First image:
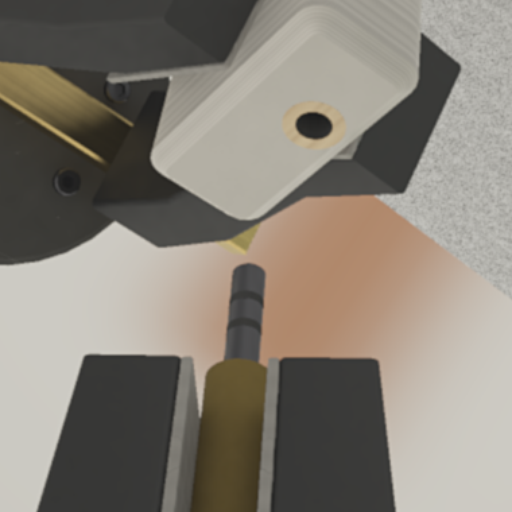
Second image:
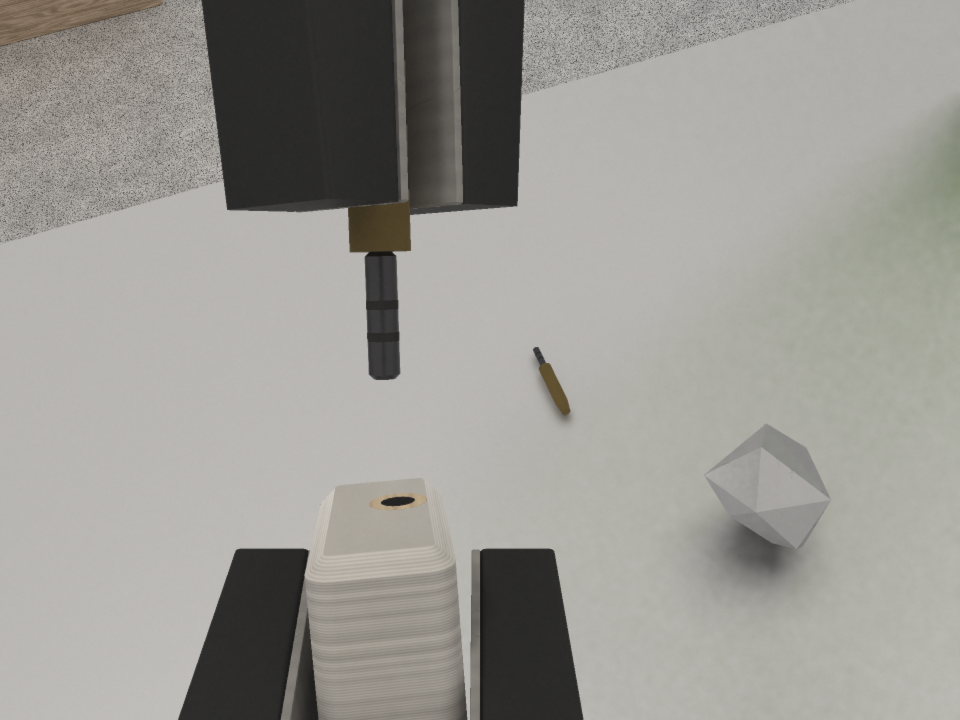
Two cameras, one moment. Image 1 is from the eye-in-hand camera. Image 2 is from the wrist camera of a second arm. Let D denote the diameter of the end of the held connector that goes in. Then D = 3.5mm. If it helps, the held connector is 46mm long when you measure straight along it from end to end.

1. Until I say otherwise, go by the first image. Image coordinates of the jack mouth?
x=314, y=125

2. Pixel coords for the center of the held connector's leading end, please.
x=249, y=270

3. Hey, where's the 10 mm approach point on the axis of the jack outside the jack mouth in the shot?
x=305, y=189

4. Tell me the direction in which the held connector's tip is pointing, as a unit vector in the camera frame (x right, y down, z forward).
[0.02, -0.68, 0.73]

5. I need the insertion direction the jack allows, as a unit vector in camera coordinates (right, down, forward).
[0.08, -0.68, 0.73]

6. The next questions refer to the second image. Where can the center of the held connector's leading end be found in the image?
x=384, y=378

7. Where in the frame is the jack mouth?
x=397, y=501

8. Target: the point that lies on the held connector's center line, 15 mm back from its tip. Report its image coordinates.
x=380, y=242

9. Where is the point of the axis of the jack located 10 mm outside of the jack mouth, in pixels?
x=391, y=420

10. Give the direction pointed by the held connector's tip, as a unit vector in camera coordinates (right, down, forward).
[0.02, 0.99, 0.10]

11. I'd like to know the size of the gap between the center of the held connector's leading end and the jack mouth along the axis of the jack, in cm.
1.6 cm

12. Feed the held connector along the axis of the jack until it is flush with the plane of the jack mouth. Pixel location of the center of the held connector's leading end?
x=396, y=521

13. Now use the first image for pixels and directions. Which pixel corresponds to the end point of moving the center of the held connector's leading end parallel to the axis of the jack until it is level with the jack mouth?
x=267, y=162

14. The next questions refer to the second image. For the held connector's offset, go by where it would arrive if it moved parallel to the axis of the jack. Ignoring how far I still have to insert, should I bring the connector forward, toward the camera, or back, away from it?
I should bring it back.

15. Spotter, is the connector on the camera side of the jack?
Yes

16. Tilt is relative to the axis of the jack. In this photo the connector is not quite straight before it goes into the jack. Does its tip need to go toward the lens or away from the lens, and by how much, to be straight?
Away from the lens, 2°

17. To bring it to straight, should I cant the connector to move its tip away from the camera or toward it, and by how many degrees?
Tip away from the camera, 2°

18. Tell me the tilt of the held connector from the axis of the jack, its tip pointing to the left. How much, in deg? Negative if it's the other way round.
3

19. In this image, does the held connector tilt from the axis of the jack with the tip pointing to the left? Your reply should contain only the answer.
Yes
